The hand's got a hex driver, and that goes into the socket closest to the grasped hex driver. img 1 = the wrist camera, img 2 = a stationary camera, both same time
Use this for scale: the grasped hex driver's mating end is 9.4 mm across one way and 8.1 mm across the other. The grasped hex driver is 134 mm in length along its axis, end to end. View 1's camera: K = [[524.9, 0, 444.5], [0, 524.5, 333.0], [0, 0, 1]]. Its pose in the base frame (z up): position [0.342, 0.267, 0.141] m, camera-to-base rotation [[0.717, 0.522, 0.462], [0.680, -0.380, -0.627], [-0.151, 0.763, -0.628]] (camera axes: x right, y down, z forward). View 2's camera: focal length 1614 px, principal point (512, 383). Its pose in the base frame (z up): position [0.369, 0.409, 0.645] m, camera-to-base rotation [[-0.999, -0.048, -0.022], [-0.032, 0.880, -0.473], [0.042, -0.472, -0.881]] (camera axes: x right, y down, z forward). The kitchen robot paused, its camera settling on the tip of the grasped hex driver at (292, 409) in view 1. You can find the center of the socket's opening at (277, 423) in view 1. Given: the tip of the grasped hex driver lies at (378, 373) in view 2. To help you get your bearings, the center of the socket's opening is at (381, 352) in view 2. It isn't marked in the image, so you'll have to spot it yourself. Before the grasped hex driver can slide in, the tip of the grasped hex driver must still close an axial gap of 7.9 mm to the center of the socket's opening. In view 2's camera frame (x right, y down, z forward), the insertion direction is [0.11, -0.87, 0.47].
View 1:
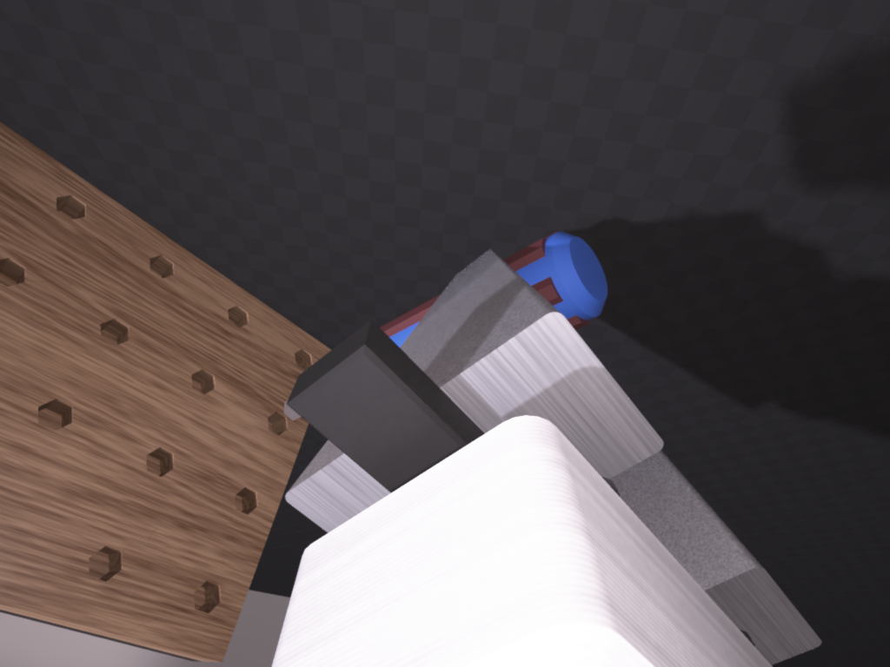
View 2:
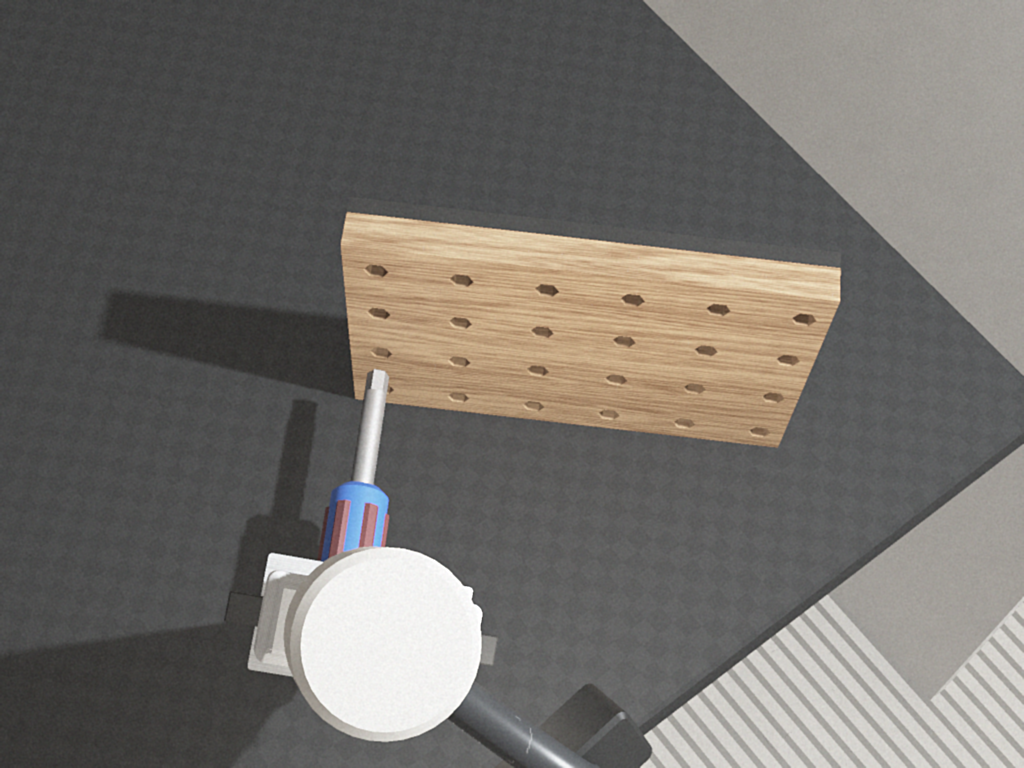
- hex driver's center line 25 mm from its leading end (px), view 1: (329, 392)
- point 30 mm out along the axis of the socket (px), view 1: (322, 403)
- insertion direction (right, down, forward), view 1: [-0.73, 0.34, 0.59]
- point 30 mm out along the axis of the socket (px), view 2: (370, 415)
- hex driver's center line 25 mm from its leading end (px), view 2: (370, 425)
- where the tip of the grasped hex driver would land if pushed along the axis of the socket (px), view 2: (381, 357)
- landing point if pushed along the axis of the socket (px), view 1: (281, 414)

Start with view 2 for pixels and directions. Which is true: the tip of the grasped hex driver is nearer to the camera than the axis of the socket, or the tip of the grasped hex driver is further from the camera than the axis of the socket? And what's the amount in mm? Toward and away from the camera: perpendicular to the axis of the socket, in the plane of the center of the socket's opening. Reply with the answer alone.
4 mm further

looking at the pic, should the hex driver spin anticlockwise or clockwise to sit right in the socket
anticlockwise

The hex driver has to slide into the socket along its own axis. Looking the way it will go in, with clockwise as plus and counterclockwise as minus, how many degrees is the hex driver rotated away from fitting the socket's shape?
+11°

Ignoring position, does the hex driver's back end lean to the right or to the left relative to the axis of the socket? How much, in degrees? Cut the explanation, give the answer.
1° right
